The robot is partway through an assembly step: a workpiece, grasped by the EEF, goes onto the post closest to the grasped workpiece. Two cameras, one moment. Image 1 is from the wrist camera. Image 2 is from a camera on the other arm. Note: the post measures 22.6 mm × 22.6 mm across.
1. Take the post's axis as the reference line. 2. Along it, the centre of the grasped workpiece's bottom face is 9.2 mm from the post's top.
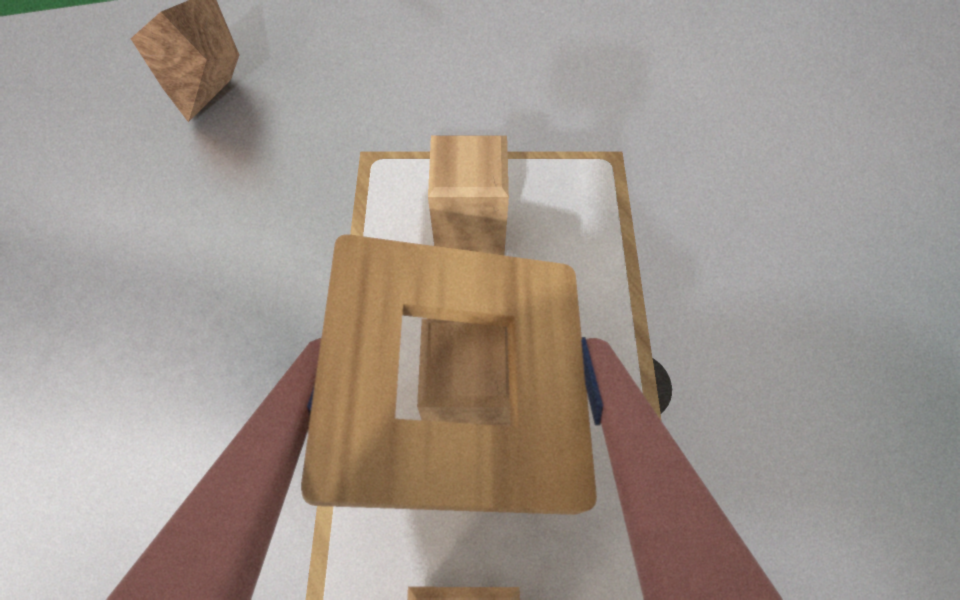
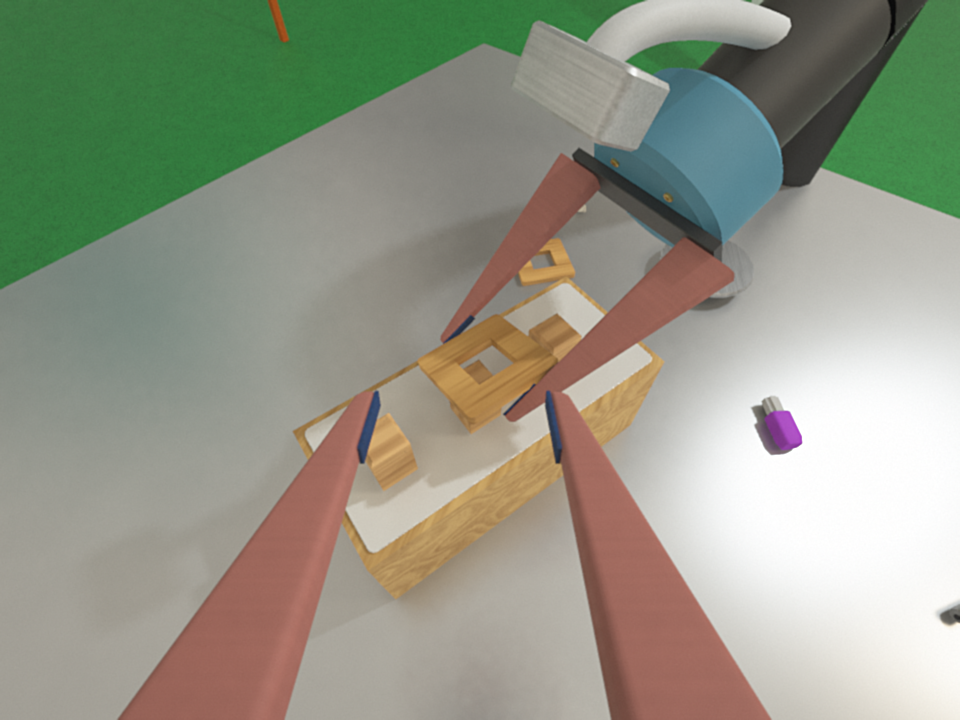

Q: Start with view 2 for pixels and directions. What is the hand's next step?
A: Swing the workpiece's top 9° right and 11° closer to the camera, pivoting on its leading end. Move the workpiece 7.2 mm left and 2.0 mm closer to the camera. Then push it straight on.

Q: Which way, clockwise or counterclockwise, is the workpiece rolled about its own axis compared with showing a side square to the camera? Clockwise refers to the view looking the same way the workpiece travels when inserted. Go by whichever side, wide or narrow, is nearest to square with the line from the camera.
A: counterclockwise
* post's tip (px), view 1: (466, 357)
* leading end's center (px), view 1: (453, 373)
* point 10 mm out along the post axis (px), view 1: (465, 341)
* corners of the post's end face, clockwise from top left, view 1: (428, 322), (504, 322), (506, 395), (425, 395)
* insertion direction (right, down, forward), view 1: [0.00, 0.45, 0.89]
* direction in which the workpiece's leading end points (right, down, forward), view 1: [-0.25, 0.46, 0.85]
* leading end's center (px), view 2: (487, 367)
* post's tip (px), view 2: (474, 380)
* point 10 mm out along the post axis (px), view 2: (473, 370)
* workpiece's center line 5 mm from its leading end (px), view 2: (485, 361)
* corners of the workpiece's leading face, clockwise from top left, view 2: (418, 367), (498, 320), (561, 368), (473, 426)
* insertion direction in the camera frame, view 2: [0.01, 0.57, 0.82]
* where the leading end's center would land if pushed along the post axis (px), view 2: (487, 376)
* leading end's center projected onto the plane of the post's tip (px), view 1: (455, 386)
